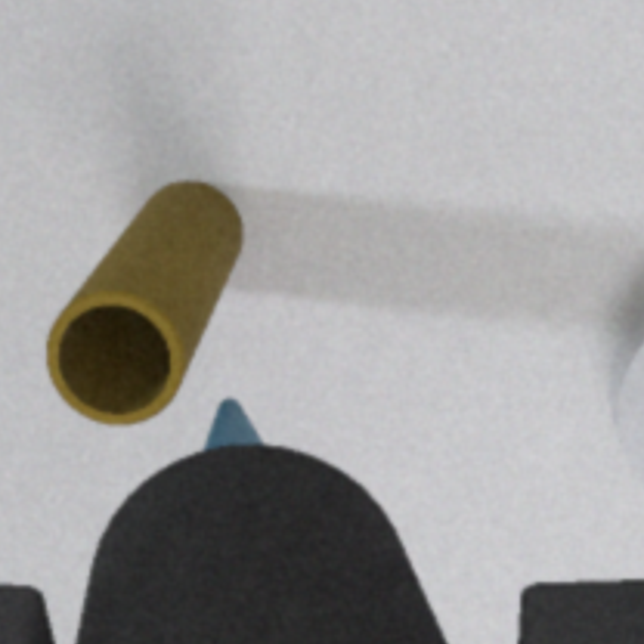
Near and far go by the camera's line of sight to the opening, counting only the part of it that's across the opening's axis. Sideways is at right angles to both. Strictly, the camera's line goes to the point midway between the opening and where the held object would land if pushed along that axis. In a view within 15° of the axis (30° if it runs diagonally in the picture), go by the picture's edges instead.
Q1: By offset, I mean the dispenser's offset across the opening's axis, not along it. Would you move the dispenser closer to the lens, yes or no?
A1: No
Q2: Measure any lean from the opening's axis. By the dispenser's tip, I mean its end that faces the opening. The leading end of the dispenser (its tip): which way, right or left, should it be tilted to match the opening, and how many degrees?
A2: Right, 4°
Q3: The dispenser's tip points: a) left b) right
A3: a
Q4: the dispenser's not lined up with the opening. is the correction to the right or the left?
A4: to the left
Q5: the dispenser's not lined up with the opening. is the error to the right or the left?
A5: to the right
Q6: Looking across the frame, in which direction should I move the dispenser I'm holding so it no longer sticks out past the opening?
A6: To the left.
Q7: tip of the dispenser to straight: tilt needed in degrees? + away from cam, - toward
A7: -11°
